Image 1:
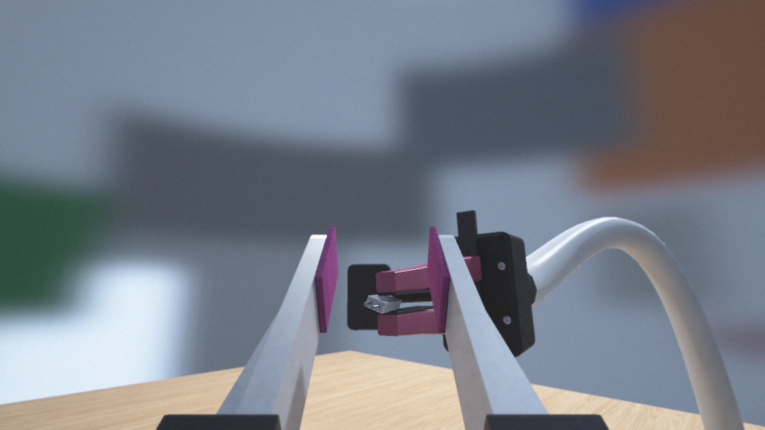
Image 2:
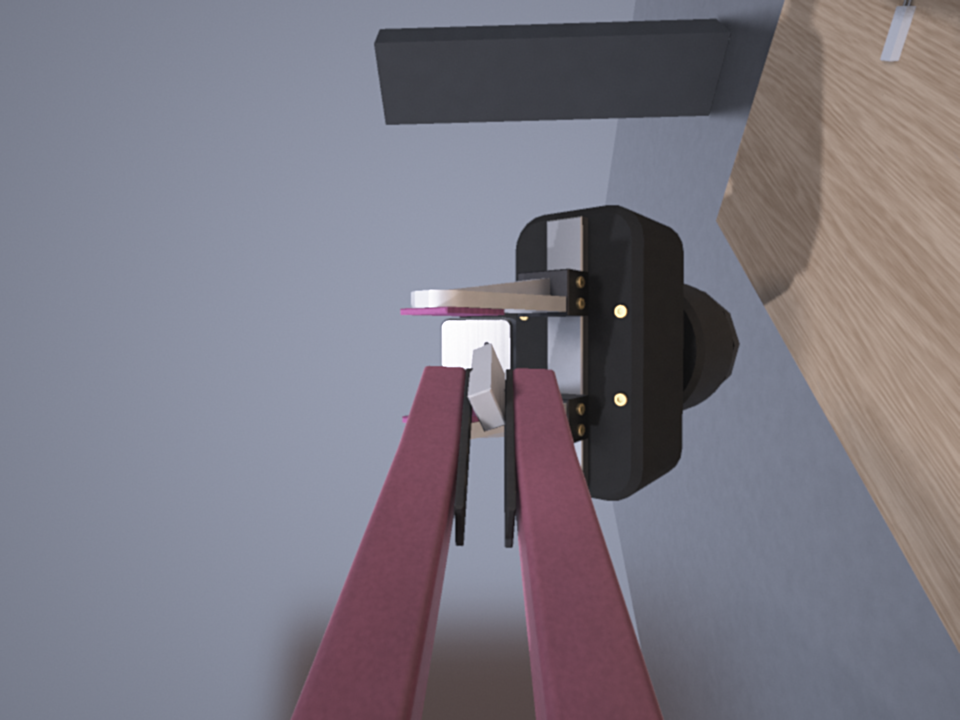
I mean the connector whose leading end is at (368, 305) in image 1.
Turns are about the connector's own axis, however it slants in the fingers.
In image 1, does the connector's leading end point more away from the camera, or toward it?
Toward
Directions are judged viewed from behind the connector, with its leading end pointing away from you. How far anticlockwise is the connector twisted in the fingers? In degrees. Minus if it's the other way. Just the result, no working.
23
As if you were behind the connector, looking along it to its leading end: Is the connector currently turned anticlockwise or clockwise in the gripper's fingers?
Anticlockwise
